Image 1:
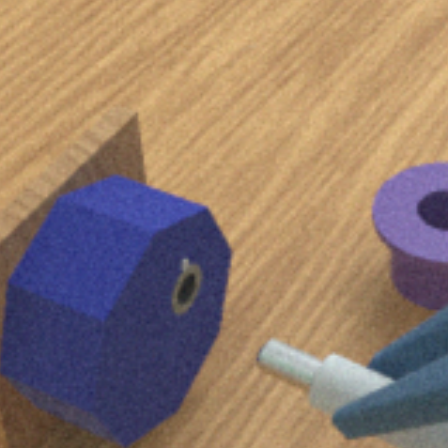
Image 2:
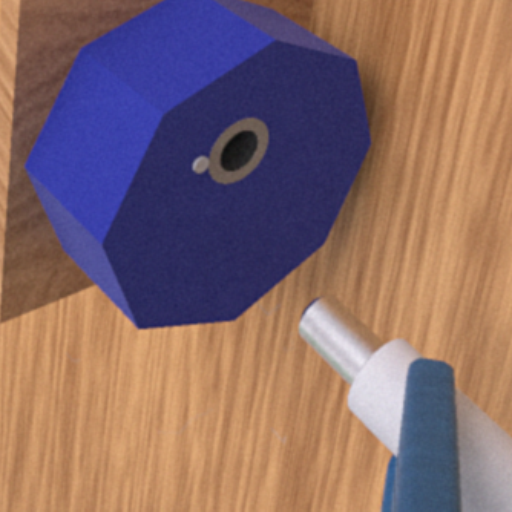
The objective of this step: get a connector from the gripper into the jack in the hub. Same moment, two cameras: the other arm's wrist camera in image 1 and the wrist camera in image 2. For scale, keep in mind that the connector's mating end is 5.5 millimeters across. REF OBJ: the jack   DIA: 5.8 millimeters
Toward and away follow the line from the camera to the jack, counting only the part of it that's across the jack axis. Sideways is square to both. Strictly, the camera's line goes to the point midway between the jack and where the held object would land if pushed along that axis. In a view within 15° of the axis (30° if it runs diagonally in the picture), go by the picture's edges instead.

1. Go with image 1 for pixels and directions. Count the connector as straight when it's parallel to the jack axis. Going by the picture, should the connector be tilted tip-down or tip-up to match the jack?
tip-down
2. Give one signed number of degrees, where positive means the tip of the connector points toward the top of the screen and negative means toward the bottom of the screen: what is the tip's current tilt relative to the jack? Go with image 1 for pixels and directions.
3
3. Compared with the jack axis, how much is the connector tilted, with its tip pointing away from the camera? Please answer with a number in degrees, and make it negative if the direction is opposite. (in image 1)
2
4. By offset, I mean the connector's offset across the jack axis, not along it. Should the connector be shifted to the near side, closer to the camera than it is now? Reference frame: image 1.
No
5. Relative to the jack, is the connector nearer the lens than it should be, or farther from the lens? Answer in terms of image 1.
Nearer
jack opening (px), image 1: (186, 289)
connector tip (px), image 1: (263, 352)
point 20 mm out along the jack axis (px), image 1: (290, 329)
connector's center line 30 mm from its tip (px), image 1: (434, 432)
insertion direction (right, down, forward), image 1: [-0.86, -0.30, 0.40]
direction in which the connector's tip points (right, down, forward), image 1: [-0.83, -0.34, 0.45]
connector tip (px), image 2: (313, 311)
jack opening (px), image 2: (239, 150)
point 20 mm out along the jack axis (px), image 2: (344, 232)
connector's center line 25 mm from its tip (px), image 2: (474, 467)
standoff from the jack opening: 20.4 mm
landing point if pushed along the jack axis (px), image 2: (209, 220)
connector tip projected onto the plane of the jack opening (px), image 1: (155, 309)
